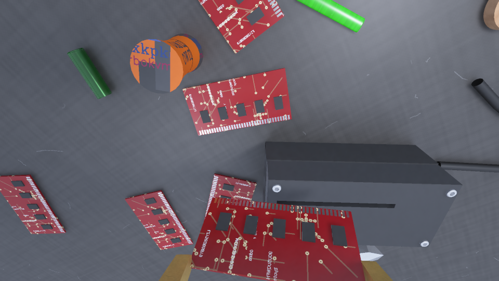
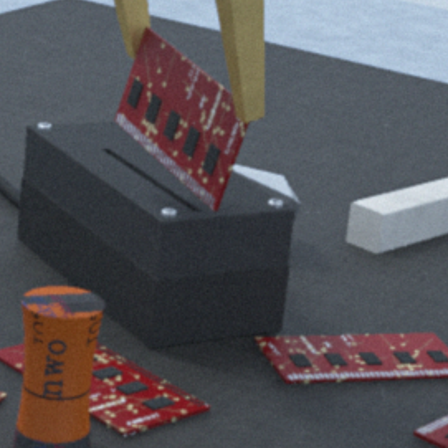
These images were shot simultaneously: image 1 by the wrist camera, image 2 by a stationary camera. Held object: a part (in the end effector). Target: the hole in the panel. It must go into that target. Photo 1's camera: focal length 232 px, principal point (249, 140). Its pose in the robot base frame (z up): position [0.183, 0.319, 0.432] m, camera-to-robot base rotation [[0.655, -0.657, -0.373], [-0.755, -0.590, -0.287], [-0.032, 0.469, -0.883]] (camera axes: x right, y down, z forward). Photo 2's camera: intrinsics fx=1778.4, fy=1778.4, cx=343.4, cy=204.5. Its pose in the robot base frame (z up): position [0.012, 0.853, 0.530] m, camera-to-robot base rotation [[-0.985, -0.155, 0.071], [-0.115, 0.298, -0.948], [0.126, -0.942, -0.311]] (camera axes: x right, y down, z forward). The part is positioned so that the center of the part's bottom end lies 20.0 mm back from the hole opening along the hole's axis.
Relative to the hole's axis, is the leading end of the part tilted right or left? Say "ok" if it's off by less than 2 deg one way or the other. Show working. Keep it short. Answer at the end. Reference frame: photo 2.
Leading end at (163, 164)
30 mm back along its center line: (190, 88)
If it were straight, that would be at (171, 84)
The difference has a component of 18.6 px right
At about 2.83 px/mm, that's 18.6 / 2.83 = 6.6 mm
Its tail end leans asin(6.6 / 30) = 13° that way, so its leading end points left
Answer: left
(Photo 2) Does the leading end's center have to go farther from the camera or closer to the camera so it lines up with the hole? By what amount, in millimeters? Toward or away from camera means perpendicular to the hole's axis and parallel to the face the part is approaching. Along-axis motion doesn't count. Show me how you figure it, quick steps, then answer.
Photo 2: leading end at (163, 164), hole at (149, 178)
Photo 1: leading end at (278, 204), hole at (335, 204)
Let g be the gap along the axis, d the offset away from photo 2's camera, and s the offset to the right in photo 2
s ≈ 4.7 mm
In photo 2 it looks 5.7 mm out along the axis: 0.95 g + 0.31 d = 5.7
In photo 1 it looks -27.9 mm across the axis (right is positive): 0.56 d - 0.83 s = -27.9
Solving: g = 20.0 mm, d = -42.9 mm
Answer: farther, 42.9 mm
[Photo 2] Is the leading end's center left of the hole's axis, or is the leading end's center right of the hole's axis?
right
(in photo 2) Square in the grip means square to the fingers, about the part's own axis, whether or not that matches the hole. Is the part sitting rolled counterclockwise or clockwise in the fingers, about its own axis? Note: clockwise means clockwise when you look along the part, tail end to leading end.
counterclockwise
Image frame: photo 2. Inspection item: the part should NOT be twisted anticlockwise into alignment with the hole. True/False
True
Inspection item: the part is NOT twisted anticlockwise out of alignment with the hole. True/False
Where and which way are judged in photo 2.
False
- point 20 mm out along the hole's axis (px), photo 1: (345, 229)
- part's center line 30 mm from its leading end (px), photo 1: (274, 260)
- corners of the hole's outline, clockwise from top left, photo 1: (276, 200), (395, 204), (394, 208), (276, 204)
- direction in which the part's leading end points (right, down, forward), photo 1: [0.16, -0.61, 0.78]
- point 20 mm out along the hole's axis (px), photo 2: (154, 129)
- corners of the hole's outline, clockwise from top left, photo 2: (101, 149), (109, 148), (202, 211), (193, 211)
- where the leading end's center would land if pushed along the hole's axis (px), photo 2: (158, 216)
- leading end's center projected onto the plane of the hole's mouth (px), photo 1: (276, 181)
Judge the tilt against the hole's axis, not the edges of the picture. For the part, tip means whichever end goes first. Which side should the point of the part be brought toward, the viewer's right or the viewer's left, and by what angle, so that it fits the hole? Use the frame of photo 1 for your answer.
The viewer's left, 10°
